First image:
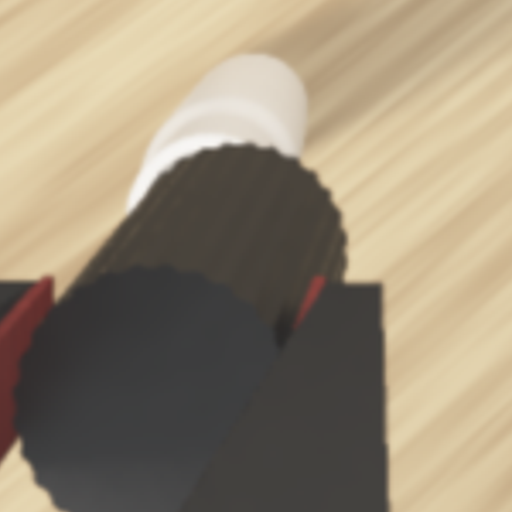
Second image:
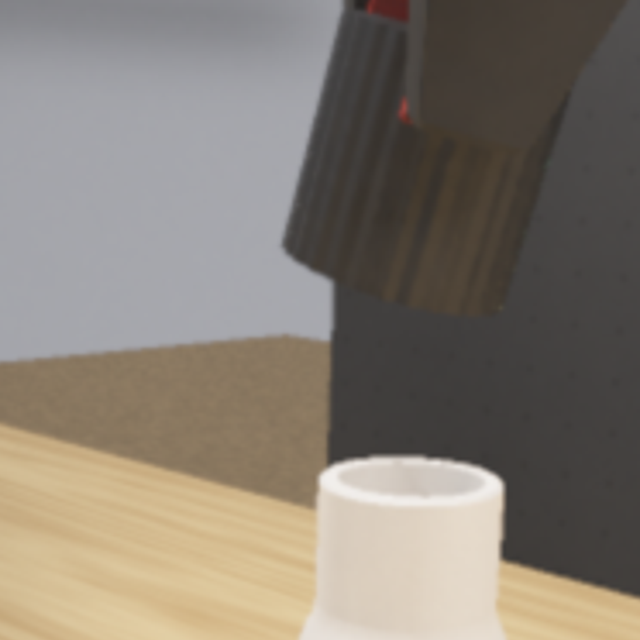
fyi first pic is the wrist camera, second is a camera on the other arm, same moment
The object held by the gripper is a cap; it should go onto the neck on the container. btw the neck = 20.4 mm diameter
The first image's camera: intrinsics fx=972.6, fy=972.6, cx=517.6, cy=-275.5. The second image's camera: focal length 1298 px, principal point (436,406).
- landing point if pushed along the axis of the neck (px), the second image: (385,464)

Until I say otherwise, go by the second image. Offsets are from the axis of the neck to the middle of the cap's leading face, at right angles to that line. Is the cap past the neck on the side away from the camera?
Yes

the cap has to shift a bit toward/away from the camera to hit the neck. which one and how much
toward, 6 mm

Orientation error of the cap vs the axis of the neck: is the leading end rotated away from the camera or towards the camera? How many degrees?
8° away

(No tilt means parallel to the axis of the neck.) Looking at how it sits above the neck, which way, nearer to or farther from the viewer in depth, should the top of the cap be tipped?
Away from the viewer
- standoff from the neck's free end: 22 mm

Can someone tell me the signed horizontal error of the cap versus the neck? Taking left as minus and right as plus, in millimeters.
-3 mm

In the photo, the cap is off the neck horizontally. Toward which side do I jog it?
The right side
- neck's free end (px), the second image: (411,478)
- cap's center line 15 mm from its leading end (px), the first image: (195,329)
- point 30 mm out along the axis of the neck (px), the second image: (424,206)

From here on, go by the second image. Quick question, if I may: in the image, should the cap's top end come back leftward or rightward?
It should come back 13° leftward.

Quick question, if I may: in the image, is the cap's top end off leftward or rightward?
It is off 13° rightward.
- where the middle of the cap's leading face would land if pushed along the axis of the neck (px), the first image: (255,198)
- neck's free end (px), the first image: (203,212)
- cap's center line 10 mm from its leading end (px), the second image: (417,189)
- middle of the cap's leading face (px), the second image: (393,274)
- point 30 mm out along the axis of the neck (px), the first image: (165,293)
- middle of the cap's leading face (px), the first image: (239,250)

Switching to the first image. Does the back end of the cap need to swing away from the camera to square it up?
No

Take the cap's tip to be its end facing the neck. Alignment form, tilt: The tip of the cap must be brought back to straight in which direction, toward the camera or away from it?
The tip must be brought back 14° away from the camera.
